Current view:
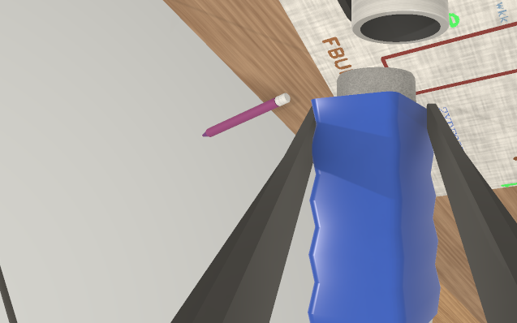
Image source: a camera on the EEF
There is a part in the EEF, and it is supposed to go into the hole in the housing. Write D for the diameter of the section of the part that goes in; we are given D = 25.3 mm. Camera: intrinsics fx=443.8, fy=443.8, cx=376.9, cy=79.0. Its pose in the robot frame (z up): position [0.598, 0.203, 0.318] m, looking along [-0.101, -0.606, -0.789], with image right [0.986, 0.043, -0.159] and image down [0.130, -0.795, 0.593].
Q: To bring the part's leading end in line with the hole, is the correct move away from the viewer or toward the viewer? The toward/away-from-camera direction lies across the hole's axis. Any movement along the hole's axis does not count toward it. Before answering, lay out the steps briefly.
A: Leading end at [375, 76], hole at [400, 29]
Gap along the axis ≈ 14.5 mm
Pushed straight in, it lands at [375, 34]
Its miss has a component of 4.4 px away from the viewer
Scale that way ≈ 1.05 px/mm
Offset = 4.4 / 1.05 = 4.2 mm
Answer: toward
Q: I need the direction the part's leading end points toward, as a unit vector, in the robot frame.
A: [-0.17, 0.63, -0.76]
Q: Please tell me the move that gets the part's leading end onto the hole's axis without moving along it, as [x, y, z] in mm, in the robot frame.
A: [8.2, 3.9, 1.4]
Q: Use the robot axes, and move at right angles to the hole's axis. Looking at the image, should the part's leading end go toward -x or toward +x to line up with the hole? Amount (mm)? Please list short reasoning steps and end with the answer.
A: Move to the right ≈ 8.2 mm, along [0.98, 0.08, -0.15]
Move away from the viewer ≈ -4.2 mm, along [-0.04, -0.77, -0.63]
x: 8.2 × 0.98 + -4.2 × -0.04 = 8.2 mm
Answer: 8.2 mm +x
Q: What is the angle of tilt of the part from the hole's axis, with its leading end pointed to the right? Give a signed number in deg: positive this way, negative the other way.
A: 0
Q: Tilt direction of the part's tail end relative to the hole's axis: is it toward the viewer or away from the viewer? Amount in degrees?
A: 0°
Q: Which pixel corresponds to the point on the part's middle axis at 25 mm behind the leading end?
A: [377, 155]
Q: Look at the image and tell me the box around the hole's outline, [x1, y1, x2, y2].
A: [360, 14, 440, 42]
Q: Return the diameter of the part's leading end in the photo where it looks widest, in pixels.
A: 74
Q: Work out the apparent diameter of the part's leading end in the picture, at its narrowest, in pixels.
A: 18
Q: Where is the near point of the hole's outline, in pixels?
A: [401, 14]
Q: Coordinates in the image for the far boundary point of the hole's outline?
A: [399, 41]
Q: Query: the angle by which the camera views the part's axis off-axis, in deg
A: 76
